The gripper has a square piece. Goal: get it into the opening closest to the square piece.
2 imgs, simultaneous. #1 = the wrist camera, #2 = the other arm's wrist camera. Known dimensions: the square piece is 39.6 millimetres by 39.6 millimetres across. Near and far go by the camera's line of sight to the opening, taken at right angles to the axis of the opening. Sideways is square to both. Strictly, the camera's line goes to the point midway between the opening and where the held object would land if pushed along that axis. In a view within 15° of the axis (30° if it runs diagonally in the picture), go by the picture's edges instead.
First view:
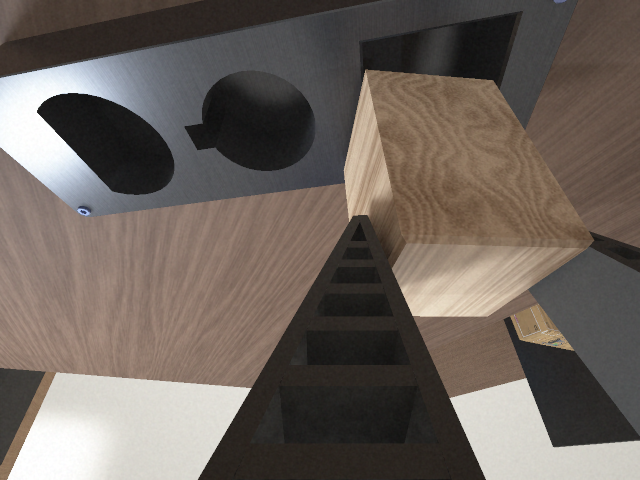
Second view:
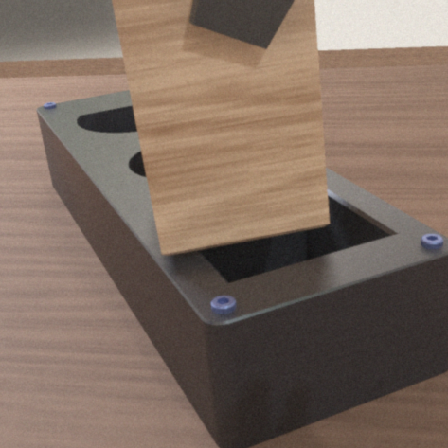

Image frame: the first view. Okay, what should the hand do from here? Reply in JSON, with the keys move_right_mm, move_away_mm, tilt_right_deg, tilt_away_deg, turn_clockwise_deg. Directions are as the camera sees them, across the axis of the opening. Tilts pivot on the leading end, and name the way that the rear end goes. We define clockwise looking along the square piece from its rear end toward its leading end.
{"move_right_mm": 9.4, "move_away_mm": -4.4, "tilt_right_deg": 1, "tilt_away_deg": -3, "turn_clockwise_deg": -15}
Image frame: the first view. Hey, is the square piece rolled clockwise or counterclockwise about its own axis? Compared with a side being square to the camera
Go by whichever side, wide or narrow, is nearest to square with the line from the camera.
Clockwise
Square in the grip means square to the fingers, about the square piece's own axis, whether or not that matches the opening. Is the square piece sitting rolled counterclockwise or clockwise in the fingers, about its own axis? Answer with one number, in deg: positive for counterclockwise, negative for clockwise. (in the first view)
-6
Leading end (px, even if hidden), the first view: (408, 129)
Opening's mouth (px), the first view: (429, 101)
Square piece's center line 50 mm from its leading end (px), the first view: (444, 248)
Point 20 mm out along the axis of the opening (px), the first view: (445, 136)
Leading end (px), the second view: (233, 208)
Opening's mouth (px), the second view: (273, 222)
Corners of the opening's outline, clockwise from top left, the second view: (165, 213), (306, 178), (393, 233), (229, 280)
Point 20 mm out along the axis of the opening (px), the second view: (268, 147)
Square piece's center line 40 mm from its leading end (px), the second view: (212, 51)
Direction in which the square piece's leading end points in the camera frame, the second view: [0.11, 0.87, 0.48]
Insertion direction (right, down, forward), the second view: [0.07, 0.88, 0.46]
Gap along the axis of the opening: 3.1 mm
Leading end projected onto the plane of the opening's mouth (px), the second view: (234, 219)
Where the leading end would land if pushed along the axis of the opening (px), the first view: (406, 124)
